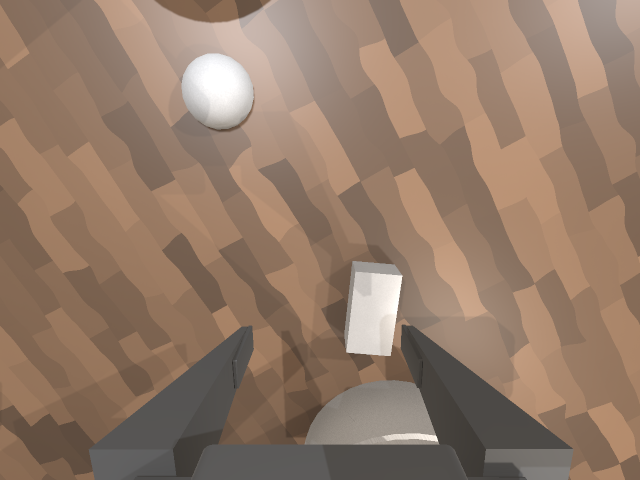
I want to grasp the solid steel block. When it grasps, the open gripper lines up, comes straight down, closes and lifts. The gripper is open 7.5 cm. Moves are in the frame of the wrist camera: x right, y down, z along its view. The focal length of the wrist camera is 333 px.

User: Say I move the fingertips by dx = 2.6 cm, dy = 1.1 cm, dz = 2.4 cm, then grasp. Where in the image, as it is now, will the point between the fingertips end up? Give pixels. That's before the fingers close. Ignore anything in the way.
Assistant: (370, 343)

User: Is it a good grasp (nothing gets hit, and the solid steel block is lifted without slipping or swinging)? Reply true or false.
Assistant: false

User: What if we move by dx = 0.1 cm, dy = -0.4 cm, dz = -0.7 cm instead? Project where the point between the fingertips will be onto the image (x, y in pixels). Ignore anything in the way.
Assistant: (329, 332)

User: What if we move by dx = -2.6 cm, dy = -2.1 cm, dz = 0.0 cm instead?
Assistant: (275, 295)
